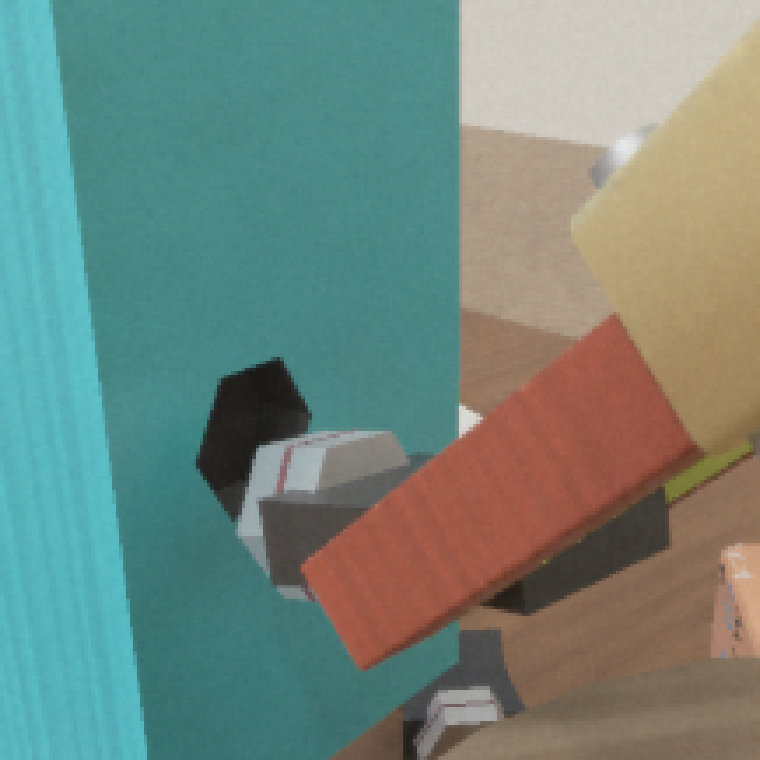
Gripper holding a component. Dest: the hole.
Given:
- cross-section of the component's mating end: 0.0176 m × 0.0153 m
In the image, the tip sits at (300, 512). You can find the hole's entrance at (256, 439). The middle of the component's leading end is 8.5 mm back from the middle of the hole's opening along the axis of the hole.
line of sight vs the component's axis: 42°
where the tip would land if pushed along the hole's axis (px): (236, 494)
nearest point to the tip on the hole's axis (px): (320, 456)

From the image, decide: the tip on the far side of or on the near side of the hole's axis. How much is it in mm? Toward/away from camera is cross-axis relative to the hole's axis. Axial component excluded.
near side, 1 mm

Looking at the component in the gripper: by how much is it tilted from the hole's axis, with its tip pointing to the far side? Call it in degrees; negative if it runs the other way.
11

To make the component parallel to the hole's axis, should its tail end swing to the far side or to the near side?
far side

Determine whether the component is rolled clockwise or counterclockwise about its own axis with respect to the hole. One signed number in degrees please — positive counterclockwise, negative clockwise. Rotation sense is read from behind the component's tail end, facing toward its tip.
-5

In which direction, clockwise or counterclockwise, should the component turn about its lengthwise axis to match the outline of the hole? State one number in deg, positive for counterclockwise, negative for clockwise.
5

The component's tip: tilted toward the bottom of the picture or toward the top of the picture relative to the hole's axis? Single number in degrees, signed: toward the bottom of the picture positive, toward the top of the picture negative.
9

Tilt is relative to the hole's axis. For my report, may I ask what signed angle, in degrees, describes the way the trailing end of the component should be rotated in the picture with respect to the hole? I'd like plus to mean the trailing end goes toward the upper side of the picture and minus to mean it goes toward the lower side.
-9°
